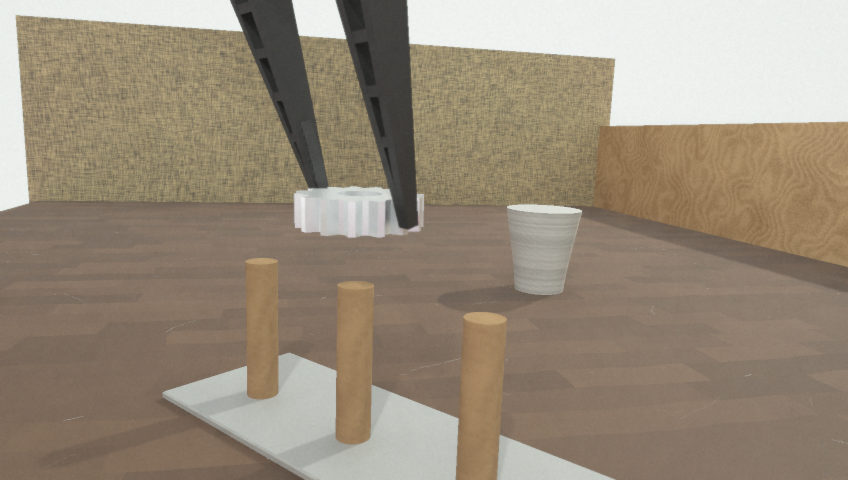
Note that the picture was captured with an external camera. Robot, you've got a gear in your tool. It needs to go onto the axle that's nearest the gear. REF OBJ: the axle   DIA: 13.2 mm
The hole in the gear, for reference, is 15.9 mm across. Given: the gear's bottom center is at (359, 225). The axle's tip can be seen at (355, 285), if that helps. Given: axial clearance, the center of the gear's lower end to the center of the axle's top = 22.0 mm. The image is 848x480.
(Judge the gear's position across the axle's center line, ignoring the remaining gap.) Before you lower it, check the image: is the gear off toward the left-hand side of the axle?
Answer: No
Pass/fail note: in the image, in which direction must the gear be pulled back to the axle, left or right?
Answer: Left
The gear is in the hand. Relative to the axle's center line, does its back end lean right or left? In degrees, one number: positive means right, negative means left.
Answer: -1
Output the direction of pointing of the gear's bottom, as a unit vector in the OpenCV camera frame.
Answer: [-0.03, 0.98, 0.19]
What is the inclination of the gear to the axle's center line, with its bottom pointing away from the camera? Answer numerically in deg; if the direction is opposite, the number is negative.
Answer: 1
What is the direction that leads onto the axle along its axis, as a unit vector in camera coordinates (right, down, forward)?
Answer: [-0.04, 0.99, 0.17]
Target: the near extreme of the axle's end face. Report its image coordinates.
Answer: (355, 289)
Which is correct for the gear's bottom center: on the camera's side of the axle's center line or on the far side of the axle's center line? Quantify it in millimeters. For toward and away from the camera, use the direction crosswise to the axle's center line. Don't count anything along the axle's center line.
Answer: 1.5 mm to the camera's side
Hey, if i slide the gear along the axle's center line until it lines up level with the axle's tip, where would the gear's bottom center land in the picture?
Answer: (358, 286)
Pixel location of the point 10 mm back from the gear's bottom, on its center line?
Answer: (359, 197)
